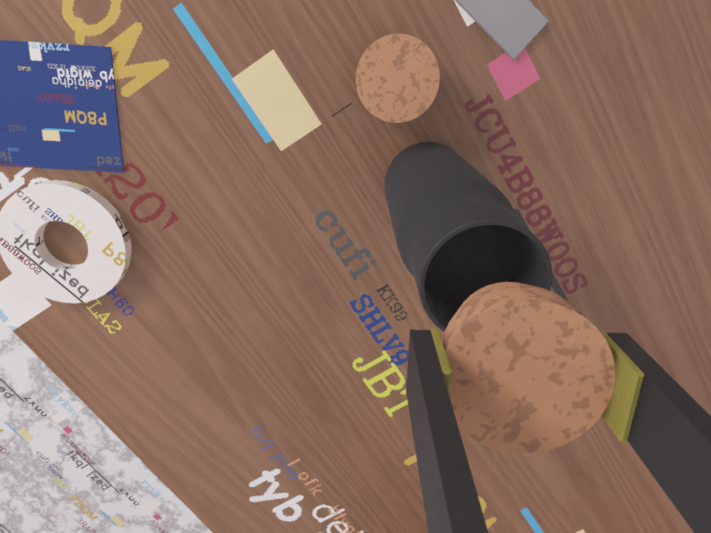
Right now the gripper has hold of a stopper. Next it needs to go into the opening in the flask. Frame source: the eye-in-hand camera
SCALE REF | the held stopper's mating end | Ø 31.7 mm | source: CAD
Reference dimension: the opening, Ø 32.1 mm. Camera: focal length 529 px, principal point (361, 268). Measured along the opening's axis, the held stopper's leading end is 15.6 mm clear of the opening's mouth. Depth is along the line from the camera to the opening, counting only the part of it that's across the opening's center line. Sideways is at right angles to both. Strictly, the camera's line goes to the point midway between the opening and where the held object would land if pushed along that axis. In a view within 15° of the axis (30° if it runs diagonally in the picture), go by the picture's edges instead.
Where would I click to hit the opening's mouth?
(485, 284)
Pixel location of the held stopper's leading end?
(505, 331)
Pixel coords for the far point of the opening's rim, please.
(512, 330)
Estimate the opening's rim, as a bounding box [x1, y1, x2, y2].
[424, 224, 547, 338]
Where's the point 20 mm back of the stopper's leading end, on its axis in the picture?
(522, 373)
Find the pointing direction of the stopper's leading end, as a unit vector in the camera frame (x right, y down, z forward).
[0.09, -0.31, 0.95]
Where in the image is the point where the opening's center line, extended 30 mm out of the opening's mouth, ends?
(519, 340)
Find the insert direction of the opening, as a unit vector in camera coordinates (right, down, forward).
[-0.01, -0.36, 0.93]
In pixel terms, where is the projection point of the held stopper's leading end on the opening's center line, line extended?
(501, 310)
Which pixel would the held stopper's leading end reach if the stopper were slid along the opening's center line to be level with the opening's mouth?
(489, 303)
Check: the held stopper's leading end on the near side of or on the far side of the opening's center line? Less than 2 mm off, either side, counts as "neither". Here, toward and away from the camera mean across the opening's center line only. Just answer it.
far side
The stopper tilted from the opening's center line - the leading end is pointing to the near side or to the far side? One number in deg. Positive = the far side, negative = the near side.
6
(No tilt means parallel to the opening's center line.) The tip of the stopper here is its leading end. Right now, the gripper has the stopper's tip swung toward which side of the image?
Right
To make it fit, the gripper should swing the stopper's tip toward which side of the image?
Left
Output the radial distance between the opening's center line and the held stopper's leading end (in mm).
5.7 mm
